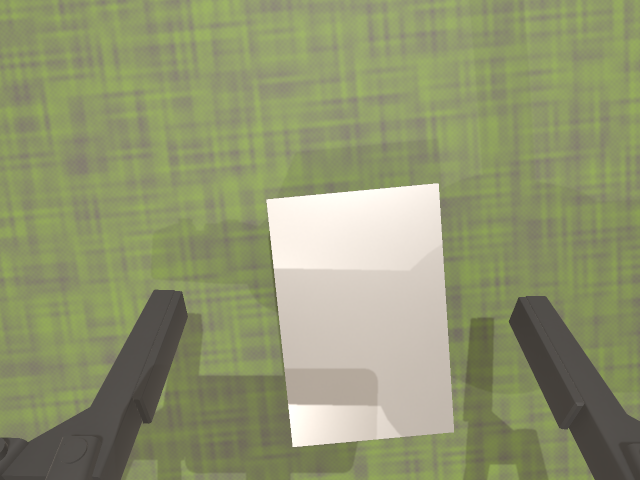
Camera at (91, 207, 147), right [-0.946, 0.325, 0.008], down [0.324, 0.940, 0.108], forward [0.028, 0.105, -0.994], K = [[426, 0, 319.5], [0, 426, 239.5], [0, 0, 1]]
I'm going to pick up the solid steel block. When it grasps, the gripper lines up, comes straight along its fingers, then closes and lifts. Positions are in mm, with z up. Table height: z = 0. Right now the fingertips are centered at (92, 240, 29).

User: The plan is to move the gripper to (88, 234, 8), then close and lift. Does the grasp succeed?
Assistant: Yes.

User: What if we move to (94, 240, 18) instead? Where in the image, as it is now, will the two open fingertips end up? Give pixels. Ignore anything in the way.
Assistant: (191, 296) and (490, 301)
